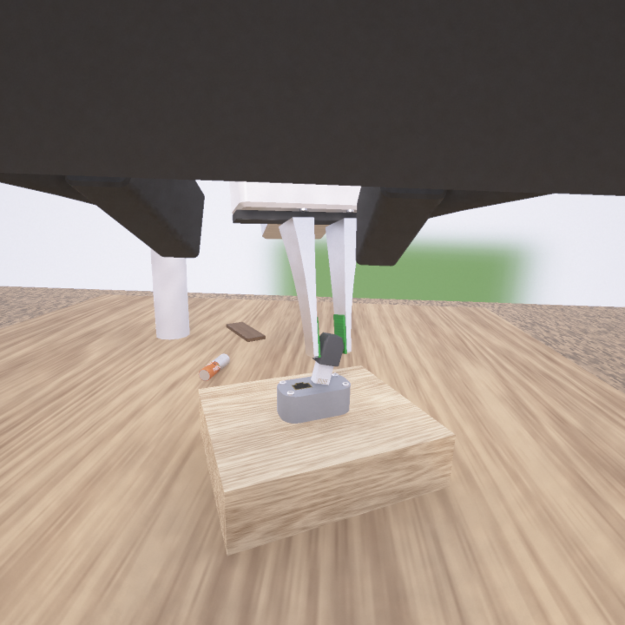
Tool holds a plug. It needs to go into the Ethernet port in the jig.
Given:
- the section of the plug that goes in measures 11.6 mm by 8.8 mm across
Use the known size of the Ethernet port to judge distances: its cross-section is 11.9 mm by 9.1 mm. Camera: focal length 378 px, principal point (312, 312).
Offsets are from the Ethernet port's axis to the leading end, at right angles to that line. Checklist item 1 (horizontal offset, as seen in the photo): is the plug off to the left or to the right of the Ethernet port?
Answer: Right
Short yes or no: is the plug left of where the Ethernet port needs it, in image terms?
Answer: No
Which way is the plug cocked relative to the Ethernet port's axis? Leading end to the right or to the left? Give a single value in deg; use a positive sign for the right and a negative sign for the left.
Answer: -13.5
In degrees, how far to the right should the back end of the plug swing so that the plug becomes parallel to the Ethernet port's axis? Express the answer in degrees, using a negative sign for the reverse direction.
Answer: -13.5
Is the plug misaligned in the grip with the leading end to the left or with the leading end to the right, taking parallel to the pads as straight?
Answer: Left
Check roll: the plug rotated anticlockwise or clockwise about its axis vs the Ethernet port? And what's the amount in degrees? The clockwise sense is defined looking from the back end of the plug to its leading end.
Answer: Unclear from this view: probably between 11.0° clockwise and 18.0° anticlockwise. A closer look or another angle would help.
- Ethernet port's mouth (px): (302, 386)
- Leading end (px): (319, 382)
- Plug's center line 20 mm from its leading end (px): (326, 355)
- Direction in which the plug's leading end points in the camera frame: [-0.25, 0.96, 0.10]
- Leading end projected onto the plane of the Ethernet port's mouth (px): (319, 387)
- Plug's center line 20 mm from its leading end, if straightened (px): (320, 356)
